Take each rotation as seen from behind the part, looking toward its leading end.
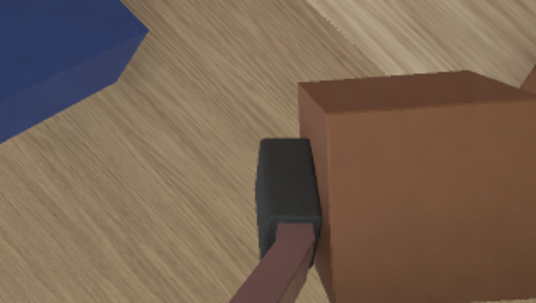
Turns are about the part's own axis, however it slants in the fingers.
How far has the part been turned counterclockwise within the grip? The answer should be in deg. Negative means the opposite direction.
5

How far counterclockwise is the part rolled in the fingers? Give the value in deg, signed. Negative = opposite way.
5
